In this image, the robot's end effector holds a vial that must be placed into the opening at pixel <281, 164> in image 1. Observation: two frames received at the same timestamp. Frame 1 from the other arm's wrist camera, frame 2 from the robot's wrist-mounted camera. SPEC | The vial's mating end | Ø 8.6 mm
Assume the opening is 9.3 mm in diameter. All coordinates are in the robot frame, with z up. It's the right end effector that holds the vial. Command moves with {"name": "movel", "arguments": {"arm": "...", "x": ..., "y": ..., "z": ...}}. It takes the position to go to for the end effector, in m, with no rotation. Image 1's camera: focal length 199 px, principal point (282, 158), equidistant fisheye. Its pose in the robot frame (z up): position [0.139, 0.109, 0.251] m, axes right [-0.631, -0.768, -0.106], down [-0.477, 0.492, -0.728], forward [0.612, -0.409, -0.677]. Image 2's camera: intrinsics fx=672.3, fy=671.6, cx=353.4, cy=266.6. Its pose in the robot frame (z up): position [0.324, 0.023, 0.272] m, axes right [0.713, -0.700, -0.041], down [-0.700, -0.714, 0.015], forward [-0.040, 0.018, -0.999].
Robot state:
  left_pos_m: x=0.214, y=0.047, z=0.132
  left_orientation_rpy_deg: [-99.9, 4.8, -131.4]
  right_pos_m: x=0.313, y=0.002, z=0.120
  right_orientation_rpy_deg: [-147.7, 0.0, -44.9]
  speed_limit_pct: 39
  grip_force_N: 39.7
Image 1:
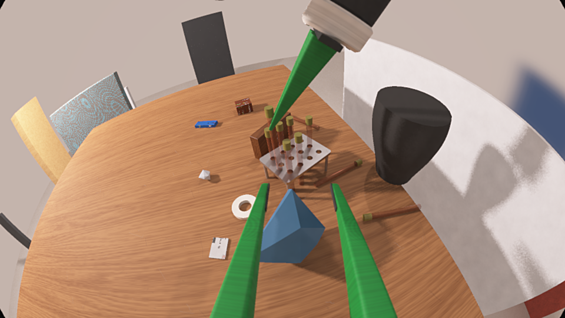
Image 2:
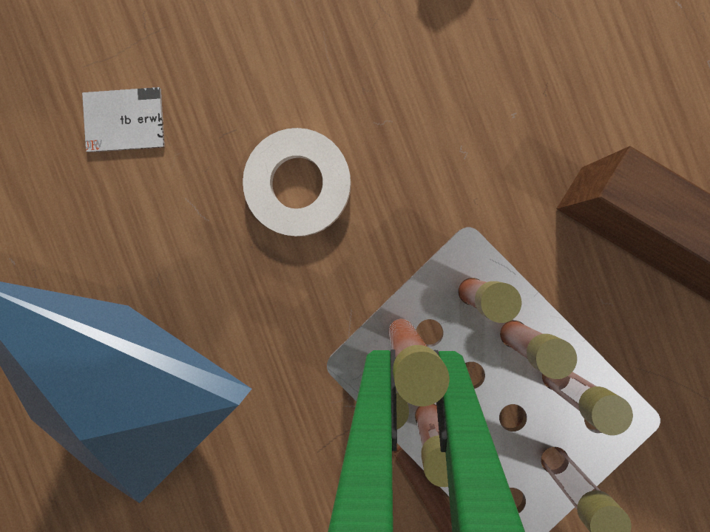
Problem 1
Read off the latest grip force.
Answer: 39.7 N
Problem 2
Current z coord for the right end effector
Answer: 0.120 m
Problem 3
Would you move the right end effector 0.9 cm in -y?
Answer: {"name": "movel", "arguments": {"arm": "right", "x": 0.313, "y": -0.007, "z": 0.120}}
